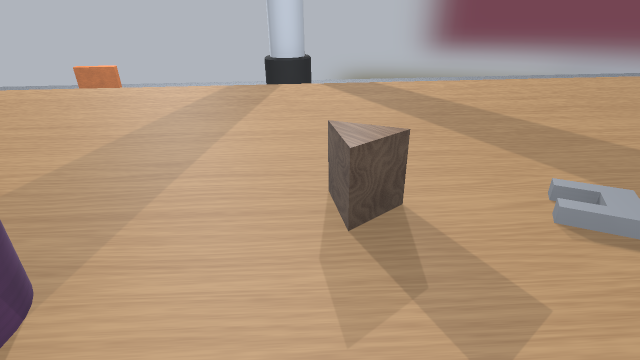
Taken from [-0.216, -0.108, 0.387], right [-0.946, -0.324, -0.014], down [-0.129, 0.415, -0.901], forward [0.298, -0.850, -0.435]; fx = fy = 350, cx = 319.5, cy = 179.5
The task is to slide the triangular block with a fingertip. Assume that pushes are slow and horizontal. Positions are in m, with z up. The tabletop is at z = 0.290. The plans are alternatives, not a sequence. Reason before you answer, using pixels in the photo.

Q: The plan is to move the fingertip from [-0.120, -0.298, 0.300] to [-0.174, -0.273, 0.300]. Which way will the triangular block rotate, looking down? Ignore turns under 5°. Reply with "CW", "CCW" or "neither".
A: Center of mass: [360, 171]
Path: [276, 160] to [347, 188]
Looking along the push, its line passes 0.002 m right of the center of mass.
The fingertip meets that side 55° from head-on, so it slides along it, and the force ends up left of the center of mass.
That turns it clockwise.
Answer: CW

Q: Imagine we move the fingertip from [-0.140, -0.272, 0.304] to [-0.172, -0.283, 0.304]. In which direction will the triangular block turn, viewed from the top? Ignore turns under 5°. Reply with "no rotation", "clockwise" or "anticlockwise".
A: Center of mass: [360, 171]
Path: [288, 175] to [348, 174]
Looking along the push, its line passes 0.013 m left of the center of mass.
Pushing on the left turns it clockwise.
Answer: clockwise

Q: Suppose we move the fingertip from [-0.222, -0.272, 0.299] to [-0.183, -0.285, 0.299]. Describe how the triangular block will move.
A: Center of mass: [360, 171]
Path: [439, 203] to [368, 182]
Looking along the push, its line passes 0.013 m right of the center of mass.
Pushing on the right turns it counterclockwise.
Answer: It slides, and turns counterclockwise by about 50° (seen from above).
